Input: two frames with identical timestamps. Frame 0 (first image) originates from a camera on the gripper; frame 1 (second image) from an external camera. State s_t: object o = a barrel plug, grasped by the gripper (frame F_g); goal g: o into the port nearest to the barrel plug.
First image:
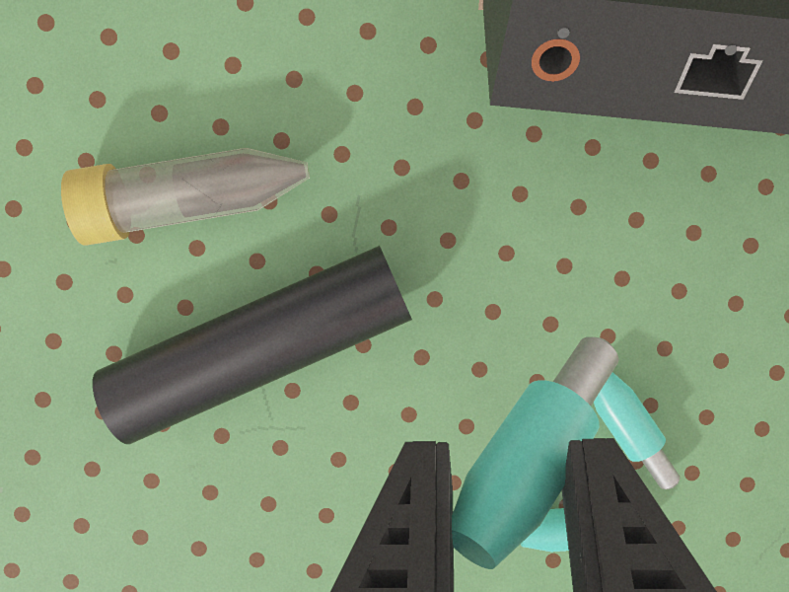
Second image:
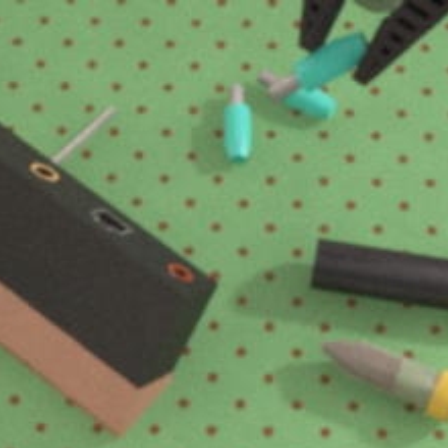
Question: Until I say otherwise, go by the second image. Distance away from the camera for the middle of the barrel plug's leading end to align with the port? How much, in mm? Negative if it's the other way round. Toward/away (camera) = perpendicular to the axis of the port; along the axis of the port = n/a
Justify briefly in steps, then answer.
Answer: The second image: leading end at (271, 95), port at (180, 272)
The first image: leading end at (601, 348), port at (555, 60)
Let g be the gap along the axis, d the offset away from the second image's camera, and s the offset to the right in the second image
s ≈ 0.5 mm
In the second image it looks 59.7 mm out along the axis: 0.91 g + 0.41 d = 59.7
In the first image it looks 36.7 mm out along the axis: 0.55 g + 0.84 d - 0.03 s = 36.7
Solving: g = 65.1 mm, d = 1.1 mm
Final answer: -1.1
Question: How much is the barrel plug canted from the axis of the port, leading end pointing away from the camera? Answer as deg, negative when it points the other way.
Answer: +6
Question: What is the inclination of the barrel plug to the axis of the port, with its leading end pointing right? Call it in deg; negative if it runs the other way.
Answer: -33
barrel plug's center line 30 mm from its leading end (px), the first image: (481, 532)
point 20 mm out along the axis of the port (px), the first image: (567, 127)
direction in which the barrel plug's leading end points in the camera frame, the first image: [0.58, -0.65, 0.49]
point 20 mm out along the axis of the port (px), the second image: (206, 221)
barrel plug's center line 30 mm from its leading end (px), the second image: (358, 46)
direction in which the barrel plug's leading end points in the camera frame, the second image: [-0.83, 0.31, 0.47]
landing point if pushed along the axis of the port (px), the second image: (182, 271)
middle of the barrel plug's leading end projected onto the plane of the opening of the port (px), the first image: (553, 67)
